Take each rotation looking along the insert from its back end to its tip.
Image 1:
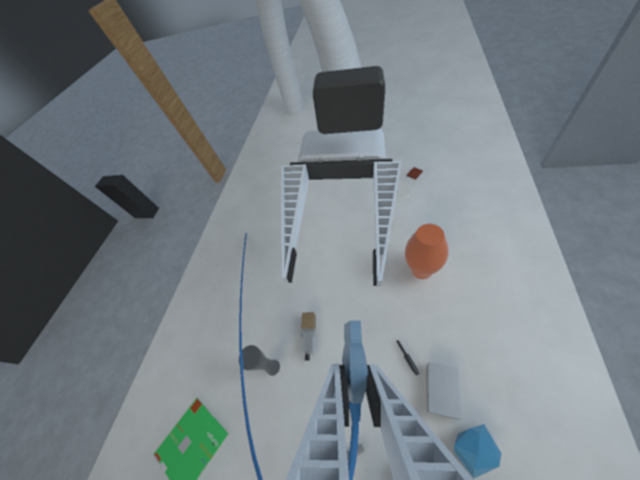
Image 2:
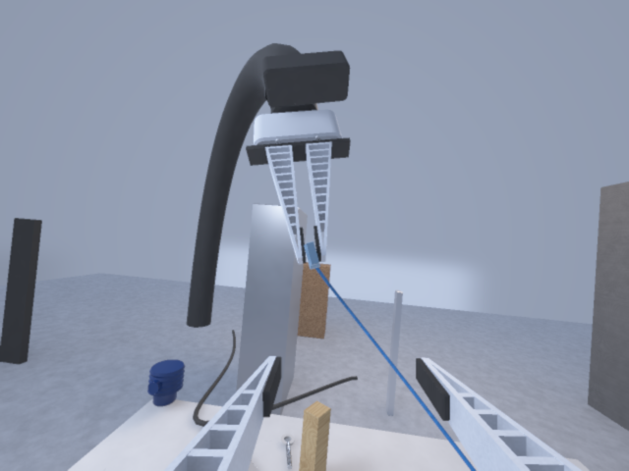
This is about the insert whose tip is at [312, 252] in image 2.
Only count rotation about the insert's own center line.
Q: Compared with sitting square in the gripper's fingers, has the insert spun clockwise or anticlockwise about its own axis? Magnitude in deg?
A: 9° clockwise
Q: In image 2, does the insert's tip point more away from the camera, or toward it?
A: Toward
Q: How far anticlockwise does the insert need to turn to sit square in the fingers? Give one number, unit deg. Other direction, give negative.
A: +9
